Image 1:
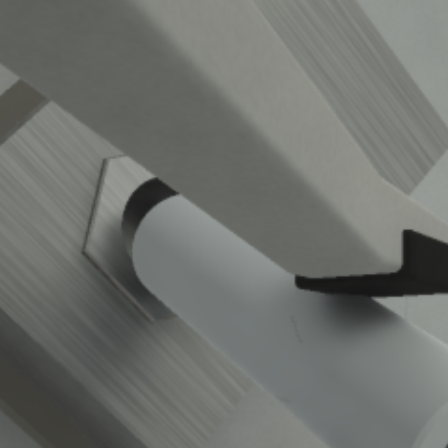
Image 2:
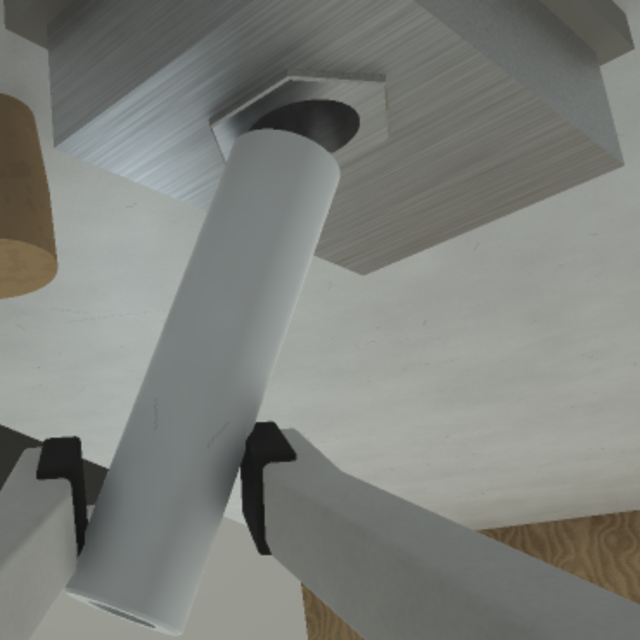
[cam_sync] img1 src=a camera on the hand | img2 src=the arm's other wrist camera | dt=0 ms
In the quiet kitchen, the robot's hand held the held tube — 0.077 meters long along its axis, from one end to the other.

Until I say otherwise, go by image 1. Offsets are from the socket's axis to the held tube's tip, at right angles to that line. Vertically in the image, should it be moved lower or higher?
Higher

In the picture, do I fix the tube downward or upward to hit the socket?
Fix it upward in the picture.

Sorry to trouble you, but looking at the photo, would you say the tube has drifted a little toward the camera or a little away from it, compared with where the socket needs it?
toward

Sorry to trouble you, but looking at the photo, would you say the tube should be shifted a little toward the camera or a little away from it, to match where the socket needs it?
away

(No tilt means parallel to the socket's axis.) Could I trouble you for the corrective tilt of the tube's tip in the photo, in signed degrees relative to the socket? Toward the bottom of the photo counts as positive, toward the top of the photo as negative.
+23°

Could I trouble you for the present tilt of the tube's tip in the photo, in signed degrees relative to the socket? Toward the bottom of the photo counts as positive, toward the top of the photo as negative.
-23°
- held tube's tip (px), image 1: (185, 248)
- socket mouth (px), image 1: (174, 231)
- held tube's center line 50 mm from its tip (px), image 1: (344, 365)
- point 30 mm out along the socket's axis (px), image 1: (263, 202)
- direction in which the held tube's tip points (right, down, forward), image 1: [-0.55, -0.39, 0.74]
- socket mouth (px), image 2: (302, 133)
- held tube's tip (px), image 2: (285, 164)
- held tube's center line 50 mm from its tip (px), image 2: (183, 442)
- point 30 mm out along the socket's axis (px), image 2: (326, 299)
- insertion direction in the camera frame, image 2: [-0.06, -0.96, 0.29]
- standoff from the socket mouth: 6.0 mm
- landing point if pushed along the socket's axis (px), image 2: (280, 132)
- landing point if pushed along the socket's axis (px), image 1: (170, 252)

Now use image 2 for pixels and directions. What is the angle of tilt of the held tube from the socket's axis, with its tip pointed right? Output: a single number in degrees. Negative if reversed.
24

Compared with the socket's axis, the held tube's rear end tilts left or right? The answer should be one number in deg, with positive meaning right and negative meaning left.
-24
